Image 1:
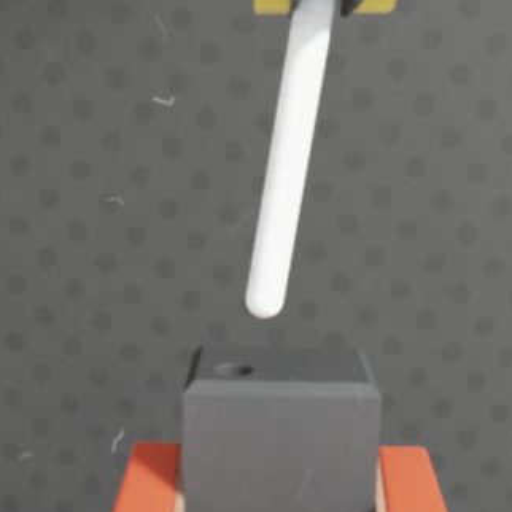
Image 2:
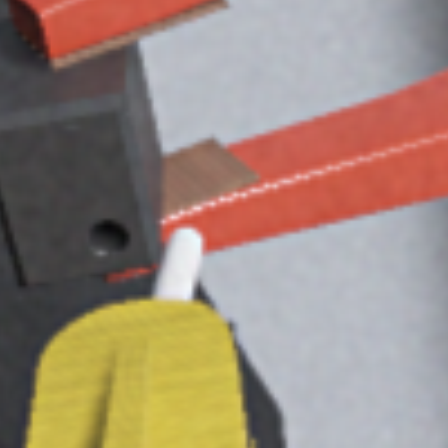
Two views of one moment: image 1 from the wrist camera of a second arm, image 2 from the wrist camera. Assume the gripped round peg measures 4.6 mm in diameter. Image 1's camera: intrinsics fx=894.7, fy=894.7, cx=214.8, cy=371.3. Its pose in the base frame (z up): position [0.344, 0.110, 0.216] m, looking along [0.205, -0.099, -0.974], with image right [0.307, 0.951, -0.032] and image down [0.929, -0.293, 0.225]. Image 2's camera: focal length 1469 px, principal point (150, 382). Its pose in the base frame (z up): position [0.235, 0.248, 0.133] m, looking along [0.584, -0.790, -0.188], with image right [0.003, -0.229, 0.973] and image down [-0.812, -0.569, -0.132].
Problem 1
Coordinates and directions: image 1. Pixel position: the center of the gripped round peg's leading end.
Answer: (261, 316)

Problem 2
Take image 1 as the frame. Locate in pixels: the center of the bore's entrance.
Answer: (233, 369)

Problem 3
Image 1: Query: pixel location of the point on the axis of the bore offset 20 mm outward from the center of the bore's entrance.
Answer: (234, 229)

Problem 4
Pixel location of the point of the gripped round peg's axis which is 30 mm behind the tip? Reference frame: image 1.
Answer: (303, 71)

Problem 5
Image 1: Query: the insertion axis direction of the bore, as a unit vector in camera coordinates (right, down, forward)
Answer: [0.00, 0.95, 0.30]

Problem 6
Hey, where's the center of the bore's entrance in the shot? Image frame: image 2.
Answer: (108, 238)

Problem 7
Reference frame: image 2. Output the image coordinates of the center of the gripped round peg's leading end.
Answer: (186, 239)

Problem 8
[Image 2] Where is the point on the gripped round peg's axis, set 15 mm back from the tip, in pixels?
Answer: (174, 286)

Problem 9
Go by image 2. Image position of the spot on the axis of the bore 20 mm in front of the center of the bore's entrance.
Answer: (104, 317)

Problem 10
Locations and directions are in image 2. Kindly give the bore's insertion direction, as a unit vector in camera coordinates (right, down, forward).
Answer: [0.00, -0.58, 0.81]

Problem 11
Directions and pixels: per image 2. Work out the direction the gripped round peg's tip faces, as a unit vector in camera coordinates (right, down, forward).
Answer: [0.13, -0.47, 0.87]

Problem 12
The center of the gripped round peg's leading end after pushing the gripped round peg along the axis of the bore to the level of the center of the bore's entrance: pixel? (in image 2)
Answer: (185, 199)

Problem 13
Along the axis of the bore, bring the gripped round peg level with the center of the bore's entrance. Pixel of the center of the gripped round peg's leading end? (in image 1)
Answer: (260, 396)

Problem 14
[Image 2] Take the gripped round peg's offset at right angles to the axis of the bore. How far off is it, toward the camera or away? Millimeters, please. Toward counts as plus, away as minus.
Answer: +6.1 mm

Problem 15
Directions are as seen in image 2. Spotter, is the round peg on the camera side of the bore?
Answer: Yes

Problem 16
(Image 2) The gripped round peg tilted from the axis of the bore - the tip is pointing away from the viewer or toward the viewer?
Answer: Away

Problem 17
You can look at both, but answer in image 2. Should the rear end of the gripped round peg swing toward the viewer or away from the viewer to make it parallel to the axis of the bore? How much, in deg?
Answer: Away, 7°

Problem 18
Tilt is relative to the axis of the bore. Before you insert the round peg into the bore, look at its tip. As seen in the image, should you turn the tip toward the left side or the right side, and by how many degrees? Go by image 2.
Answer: The left side, 7 degrees

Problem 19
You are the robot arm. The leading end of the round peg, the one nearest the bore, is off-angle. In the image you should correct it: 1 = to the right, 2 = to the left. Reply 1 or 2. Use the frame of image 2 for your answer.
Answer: 2
